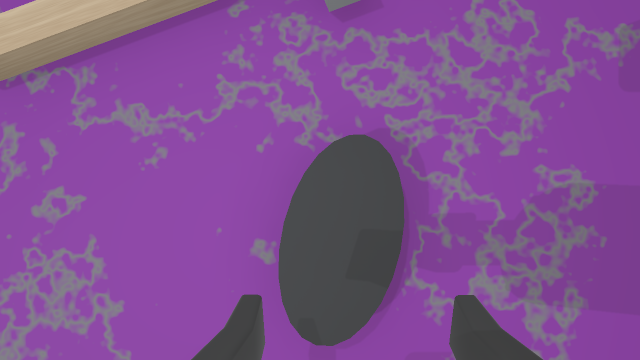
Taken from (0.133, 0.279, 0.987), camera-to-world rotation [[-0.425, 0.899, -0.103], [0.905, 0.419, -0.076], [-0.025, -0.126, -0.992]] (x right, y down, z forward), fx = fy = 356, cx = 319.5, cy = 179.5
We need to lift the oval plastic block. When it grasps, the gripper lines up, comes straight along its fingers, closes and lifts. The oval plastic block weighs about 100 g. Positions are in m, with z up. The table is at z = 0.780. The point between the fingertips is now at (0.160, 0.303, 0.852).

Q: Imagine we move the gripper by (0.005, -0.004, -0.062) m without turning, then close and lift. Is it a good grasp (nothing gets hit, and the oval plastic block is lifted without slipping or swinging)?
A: Yes
